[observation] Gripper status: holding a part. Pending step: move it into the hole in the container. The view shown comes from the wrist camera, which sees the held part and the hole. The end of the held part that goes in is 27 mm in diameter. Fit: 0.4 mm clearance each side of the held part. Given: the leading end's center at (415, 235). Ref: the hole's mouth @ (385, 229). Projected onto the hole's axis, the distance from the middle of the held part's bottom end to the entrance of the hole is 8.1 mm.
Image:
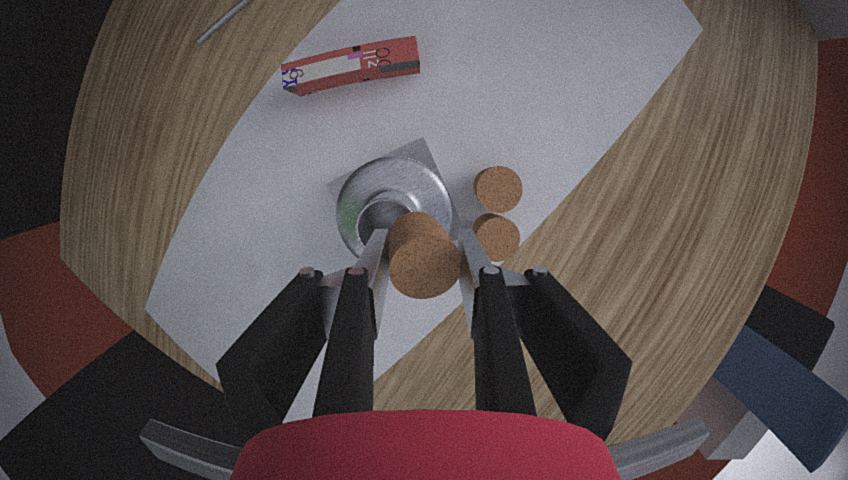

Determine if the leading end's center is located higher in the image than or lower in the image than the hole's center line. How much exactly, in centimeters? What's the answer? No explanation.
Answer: Lower, 0.12 cm
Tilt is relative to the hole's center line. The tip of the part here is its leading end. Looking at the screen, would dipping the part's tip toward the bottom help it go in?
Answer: Yes
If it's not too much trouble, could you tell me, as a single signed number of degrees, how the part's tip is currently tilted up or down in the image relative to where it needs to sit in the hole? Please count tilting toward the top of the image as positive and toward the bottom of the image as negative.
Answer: +13°
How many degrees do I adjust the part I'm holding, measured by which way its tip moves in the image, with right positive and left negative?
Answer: 10°
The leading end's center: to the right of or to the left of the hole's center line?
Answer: Right
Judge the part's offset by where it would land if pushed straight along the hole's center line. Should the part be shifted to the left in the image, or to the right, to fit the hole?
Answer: It should be shifted to the left.
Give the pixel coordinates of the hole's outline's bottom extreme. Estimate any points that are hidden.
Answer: (386, 256)
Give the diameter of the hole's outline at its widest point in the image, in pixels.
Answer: 57 px
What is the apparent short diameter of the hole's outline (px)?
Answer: 55 px
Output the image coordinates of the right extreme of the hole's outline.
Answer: (414, 229)
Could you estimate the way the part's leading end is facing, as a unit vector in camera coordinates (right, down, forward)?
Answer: [-0.17, -0.45, 0.87]
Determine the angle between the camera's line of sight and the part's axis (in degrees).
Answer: 28 deg
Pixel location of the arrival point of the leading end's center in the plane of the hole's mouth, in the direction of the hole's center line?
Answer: (415, 231)
